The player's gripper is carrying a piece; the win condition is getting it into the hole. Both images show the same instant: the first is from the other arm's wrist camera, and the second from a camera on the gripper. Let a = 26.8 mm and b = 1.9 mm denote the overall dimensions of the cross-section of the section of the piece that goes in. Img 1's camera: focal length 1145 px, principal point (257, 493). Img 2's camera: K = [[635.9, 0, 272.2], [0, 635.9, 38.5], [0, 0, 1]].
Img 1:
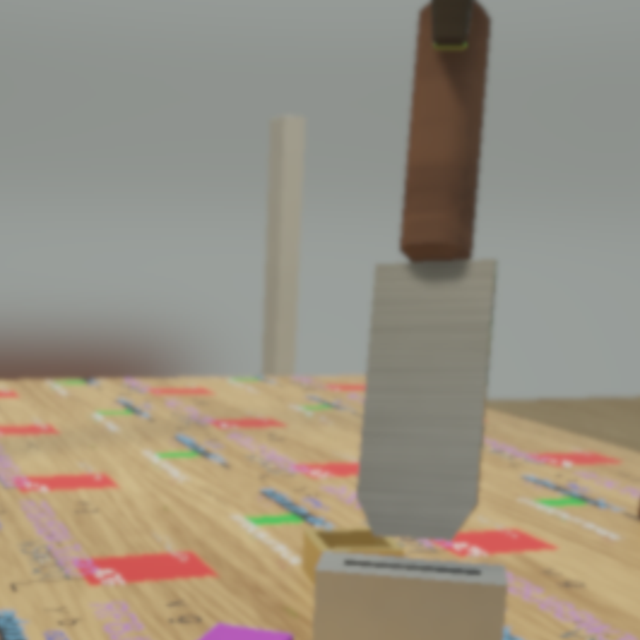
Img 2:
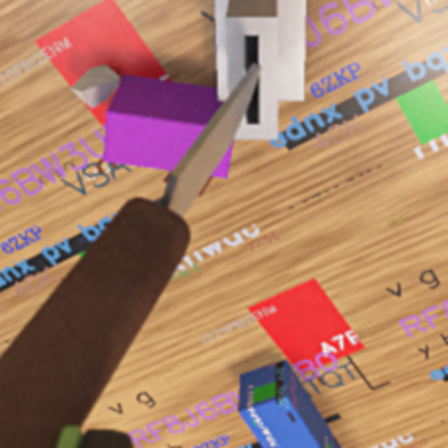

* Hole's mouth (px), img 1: (411, 567)
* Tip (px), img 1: (412, 538)
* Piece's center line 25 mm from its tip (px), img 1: (422, 421)
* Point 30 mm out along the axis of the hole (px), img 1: (420, 429)
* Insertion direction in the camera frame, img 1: [-0.03, 0.97, 0.23]
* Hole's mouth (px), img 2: (252, 81)
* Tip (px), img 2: (251, 92)
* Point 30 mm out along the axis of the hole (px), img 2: (248, 136)
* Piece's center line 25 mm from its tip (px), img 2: (219, 137)
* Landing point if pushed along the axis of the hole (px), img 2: (251, 81)
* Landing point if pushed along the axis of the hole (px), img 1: (410, 567)

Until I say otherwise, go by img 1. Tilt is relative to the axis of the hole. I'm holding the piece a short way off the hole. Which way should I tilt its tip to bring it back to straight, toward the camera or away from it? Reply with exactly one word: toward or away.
away

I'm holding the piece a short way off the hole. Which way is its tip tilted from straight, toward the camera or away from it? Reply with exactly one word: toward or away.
toward

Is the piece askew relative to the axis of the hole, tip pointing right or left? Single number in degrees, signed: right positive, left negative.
-1

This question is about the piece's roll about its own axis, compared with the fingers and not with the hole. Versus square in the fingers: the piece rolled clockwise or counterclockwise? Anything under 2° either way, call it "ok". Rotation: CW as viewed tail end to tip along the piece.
Clockwise

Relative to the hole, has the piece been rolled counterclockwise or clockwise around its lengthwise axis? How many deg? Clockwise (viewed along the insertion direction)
19° clockwise

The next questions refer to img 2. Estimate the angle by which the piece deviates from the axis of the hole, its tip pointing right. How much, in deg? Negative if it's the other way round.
16

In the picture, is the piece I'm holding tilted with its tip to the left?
No
